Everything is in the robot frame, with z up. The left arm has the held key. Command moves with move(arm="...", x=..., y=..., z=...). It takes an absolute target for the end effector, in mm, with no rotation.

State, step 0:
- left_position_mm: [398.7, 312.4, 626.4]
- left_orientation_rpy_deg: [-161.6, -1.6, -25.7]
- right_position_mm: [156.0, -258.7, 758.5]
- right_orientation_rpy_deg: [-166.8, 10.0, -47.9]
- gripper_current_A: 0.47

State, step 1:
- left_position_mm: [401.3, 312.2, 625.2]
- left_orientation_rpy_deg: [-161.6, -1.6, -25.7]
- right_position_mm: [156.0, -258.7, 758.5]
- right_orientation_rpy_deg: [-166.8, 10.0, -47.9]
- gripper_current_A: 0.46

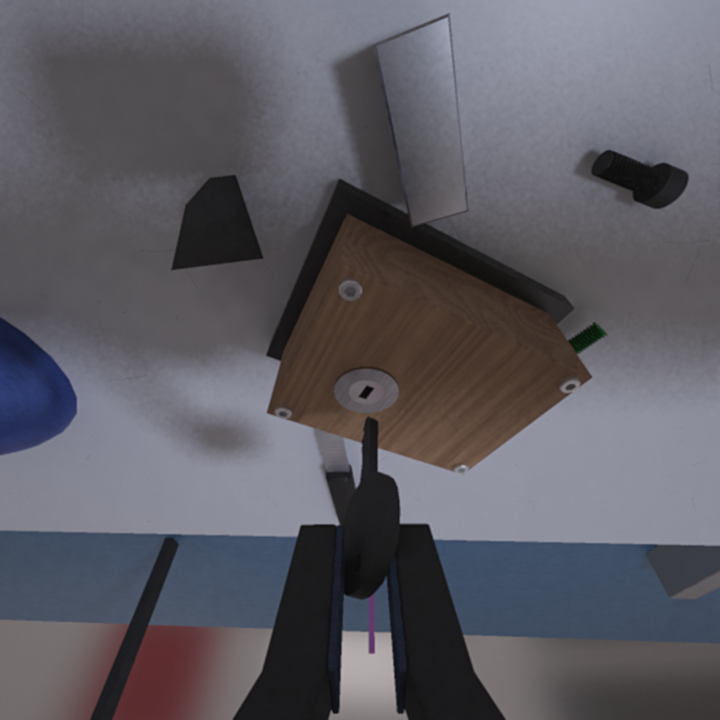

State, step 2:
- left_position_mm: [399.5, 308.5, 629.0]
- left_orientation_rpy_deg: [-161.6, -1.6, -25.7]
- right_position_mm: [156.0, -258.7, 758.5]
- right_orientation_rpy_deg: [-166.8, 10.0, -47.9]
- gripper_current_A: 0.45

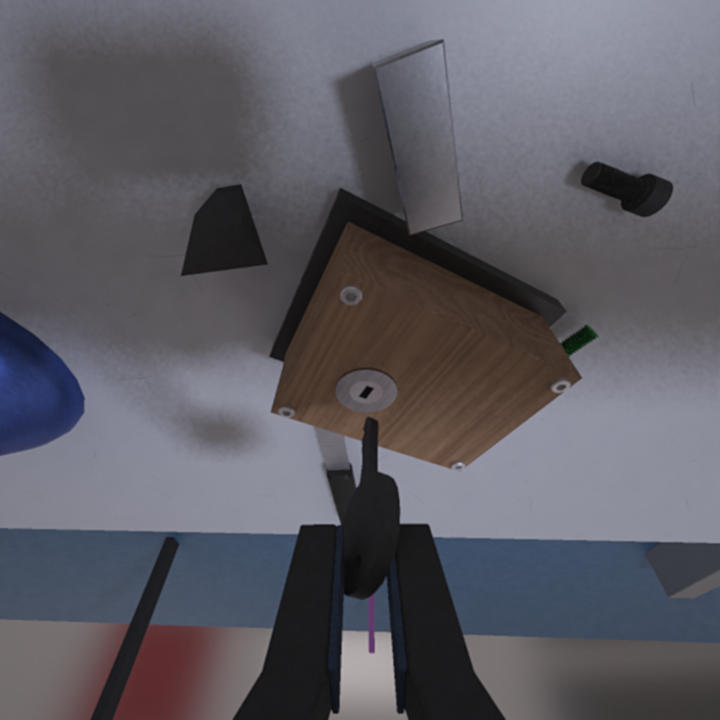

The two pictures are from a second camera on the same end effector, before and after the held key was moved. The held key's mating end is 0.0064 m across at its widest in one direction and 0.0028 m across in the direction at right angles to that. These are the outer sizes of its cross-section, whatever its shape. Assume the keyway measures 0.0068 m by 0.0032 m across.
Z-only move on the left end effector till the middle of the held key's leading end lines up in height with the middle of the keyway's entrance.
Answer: move(arm="left", x=399.5, y=308.5, z=614.0)
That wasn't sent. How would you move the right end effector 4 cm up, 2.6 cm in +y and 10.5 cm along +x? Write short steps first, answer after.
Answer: Now at [156.0, -258.7, 758.5]
Move by [105.0, 26.0, 40.0]
x: 156.0 + 105.0 = 261.0
y: -258.7 + 26.0 = -232.7
z: 758.5 + 40.0 = 798.5
Answer: move(arm="right", x=261.0, y=-232.7, z=798.5)
